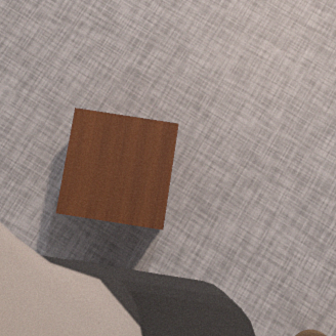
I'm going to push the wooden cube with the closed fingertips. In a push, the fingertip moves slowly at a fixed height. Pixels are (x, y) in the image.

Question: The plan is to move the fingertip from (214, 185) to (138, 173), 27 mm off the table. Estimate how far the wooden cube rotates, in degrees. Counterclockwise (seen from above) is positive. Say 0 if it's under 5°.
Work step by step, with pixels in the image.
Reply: In the image, it goes mostly left.
The center of mass is at (120, 171).
The push's line passes through the center of mass.
Pushing left, through the center of mass, slides it with almost no turn.
Answer: 0
